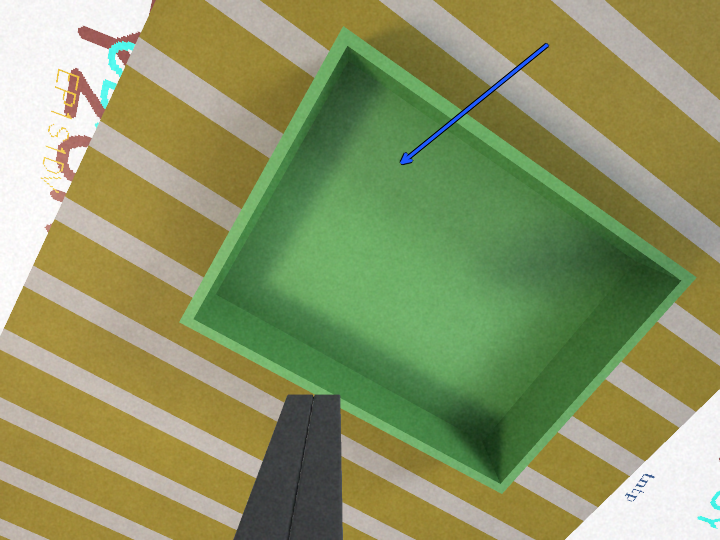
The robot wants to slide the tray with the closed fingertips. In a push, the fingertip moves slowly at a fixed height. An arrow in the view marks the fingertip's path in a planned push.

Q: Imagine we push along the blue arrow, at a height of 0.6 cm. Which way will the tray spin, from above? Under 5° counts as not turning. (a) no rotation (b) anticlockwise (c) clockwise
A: b
